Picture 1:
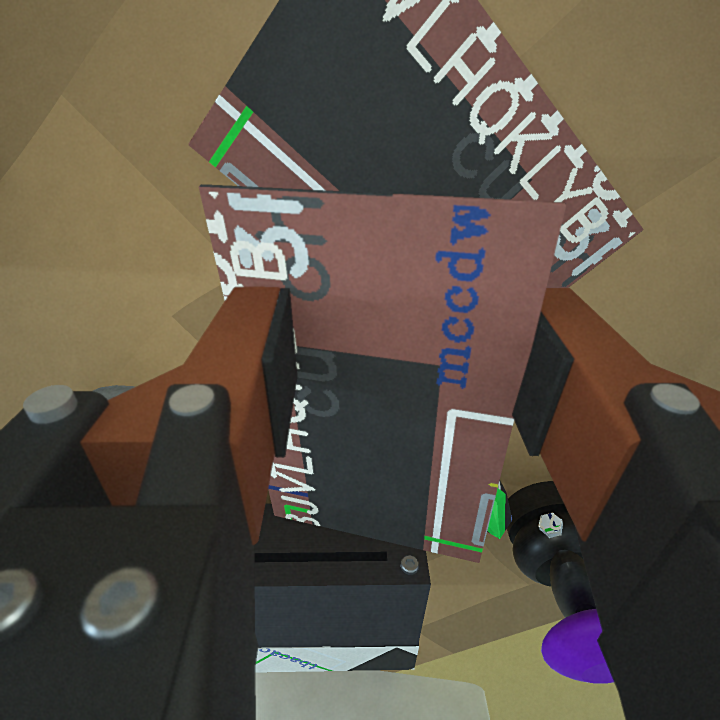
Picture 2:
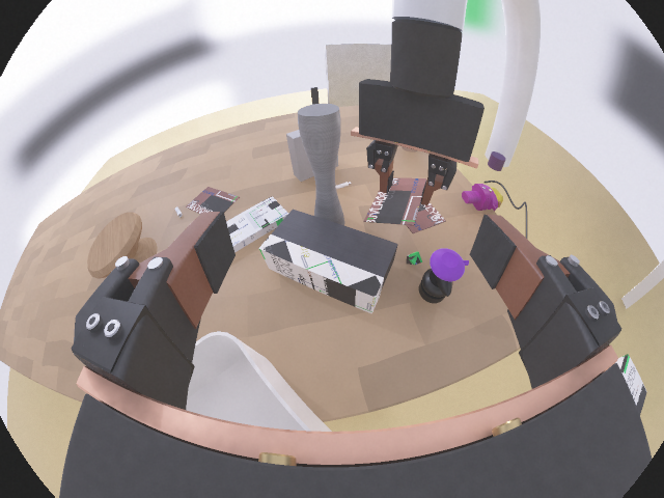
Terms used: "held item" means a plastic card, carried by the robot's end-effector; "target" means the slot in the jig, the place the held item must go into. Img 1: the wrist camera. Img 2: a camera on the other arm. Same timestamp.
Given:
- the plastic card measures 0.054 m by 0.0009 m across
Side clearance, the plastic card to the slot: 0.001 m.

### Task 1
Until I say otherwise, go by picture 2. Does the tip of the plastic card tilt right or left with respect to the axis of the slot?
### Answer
Right
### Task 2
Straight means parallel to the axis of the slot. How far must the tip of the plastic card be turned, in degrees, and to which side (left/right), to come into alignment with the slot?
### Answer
2 degrees, left
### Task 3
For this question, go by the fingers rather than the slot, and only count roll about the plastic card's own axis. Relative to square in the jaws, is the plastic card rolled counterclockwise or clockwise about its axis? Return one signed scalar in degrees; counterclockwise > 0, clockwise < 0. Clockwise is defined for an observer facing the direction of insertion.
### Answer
-16
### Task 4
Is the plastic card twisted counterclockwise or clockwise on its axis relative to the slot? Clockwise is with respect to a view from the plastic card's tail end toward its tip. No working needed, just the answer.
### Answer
Clockwise
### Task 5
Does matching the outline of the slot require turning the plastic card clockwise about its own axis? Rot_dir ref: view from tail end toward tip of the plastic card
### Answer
No
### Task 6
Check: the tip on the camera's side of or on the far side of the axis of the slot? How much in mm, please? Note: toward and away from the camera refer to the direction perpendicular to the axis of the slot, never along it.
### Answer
Camera's side, 12.9 mm
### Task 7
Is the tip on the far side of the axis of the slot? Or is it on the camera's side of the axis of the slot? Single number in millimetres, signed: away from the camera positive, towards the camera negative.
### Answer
-12.9
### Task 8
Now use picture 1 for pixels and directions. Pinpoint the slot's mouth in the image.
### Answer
[293, 557]
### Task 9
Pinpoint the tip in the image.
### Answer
[371, 537]
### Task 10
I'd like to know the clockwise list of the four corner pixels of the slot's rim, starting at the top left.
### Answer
[200, 553], [386, 551], [387, 560], [197, 563]
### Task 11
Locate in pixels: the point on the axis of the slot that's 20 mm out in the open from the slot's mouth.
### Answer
[288, 516]
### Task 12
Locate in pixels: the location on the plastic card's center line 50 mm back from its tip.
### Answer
[368, 386]
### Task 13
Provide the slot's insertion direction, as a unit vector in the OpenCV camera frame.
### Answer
[-0.01, 0.81, 0.59]
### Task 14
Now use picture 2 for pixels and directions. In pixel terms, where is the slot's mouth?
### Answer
[358, 236]
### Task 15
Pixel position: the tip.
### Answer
[387, 223]
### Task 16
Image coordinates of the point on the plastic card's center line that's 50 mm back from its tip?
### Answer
[399, 194]
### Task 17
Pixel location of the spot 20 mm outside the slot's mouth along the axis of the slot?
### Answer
[366, 223]
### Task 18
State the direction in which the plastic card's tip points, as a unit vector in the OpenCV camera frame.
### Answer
[-0.41, 0.73, -0.55]
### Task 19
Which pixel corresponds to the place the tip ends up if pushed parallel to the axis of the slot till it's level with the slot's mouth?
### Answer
[380, 238]
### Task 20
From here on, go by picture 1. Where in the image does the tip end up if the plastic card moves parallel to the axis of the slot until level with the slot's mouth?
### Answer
[369, 581]
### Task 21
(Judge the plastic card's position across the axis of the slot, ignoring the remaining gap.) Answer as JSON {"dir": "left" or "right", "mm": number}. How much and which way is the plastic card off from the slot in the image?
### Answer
{"dir": "right", "mm": 21.8}
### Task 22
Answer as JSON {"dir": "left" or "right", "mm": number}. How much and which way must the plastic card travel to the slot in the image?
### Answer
{"dir": "left", "mm": 21.8}
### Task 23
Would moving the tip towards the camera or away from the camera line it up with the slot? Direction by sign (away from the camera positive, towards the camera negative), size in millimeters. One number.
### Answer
9.2
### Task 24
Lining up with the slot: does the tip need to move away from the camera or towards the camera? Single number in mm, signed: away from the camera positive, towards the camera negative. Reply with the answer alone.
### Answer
9.2
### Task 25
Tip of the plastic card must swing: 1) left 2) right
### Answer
1
